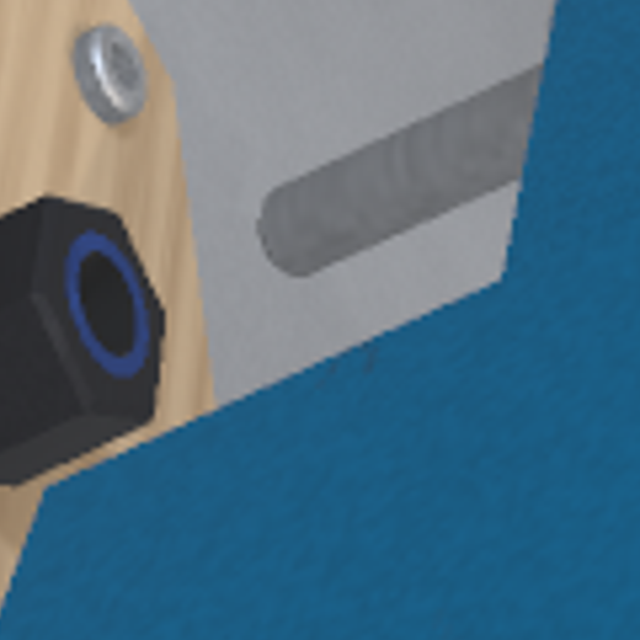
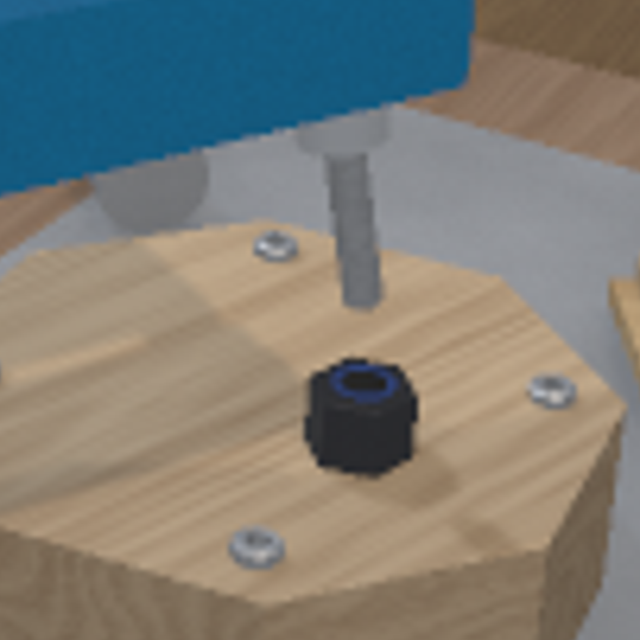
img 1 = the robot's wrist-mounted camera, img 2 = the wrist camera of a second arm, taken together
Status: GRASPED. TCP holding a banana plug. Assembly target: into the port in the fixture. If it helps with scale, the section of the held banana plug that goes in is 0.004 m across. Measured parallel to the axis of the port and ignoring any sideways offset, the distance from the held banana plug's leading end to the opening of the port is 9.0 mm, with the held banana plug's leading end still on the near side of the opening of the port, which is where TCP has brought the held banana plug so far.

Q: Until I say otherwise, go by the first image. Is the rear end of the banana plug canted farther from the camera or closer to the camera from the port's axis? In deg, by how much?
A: Closer, 11 degrees
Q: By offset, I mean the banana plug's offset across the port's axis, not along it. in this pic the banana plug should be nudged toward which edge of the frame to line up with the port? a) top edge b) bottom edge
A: a
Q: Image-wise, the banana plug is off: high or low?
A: Low
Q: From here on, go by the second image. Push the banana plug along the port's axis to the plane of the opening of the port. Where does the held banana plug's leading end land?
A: (356, 385)
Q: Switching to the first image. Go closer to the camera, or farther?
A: Farther.
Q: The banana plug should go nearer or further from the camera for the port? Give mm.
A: Further, 0.8 mm.
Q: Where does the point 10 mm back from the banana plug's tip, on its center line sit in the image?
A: (460, 153)
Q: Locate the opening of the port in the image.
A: (107, 304)
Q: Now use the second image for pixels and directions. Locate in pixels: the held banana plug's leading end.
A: (363, 303)
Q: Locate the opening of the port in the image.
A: (363, 382)
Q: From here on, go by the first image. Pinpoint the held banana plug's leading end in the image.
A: (280, 237)
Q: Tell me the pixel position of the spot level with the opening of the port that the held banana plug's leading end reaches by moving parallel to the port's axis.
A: (103, 321)
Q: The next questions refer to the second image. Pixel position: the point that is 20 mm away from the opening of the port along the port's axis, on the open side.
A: (380, 197)
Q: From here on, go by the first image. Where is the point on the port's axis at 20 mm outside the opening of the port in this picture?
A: (498, 117)
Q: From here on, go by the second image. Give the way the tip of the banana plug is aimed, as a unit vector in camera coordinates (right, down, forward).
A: [0.10, 0.91, 0.40]
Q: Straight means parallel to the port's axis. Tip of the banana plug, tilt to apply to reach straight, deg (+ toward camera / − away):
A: 2°
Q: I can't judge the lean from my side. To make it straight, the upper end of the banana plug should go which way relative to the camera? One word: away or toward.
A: away
